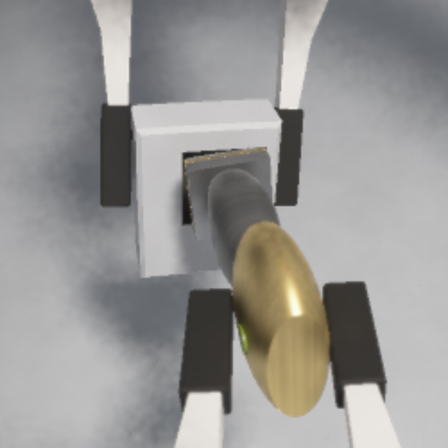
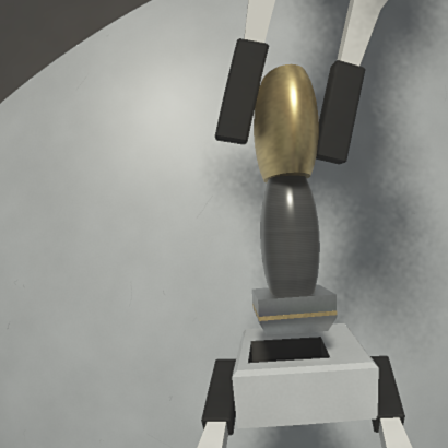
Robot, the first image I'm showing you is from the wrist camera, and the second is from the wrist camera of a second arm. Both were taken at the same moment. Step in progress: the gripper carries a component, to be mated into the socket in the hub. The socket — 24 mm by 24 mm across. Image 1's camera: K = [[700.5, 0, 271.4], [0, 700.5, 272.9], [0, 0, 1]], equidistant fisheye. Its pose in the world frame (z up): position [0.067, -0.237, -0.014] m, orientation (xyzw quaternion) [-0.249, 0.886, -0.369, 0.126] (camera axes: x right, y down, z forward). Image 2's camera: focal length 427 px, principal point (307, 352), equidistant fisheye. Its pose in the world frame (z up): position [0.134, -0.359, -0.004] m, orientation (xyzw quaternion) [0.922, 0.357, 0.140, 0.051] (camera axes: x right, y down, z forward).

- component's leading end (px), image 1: (224, 180)
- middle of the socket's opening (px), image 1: (223, 186)
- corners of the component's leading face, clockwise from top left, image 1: (190, 157), (253, 147), (256, 201), (196, 211)
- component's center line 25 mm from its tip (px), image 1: (244, 231)
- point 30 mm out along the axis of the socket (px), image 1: (246, 246)
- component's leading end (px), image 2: (292, 326)
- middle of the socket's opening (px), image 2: (287, 348)
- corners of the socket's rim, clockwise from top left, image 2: (251, 340), (321, 336), (330, 358), (247, 363)
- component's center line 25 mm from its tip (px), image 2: (289, 240)
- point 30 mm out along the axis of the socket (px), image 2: (282, 252)
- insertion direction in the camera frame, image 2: [0.04, 0.95, 0.30]
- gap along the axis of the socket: 9 mm
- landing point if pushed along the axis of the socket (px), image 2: (294, 355)
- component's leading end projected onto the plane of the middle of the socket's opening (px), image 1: (218, 164)
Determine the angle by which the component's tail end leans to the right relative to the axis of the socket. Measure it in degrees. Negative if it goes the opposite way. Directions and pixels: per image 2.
0
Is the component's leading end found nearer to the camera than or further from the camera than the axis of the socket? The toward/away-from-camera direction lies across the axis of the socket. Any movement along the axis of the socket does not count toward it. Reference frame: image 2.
nearer
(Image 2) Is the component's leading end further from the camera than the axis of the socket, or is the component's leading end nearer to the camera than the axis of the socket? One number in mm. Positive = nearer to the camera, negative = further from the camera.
7
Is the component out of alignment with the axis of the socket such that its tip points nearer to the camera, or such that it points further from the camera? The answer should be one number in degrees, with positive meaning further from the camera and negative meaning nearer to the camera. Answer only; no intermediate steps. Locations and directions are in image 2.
0
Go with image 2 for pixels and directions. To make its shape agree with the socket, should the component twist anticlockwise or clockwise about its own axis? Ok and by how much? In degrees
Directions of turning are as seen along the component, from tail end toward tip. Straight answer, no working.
7 deg clockwise
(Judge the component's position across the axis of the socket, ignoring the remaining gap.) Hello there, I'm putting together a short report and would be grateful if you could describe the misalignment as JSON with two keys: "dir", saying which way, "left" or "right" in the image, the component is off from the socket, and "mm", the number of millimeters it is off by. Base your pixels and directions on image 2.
{"dir": "right", "mm": 2}
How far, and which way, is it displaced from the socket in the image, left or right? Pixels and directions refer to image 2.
2 mm right
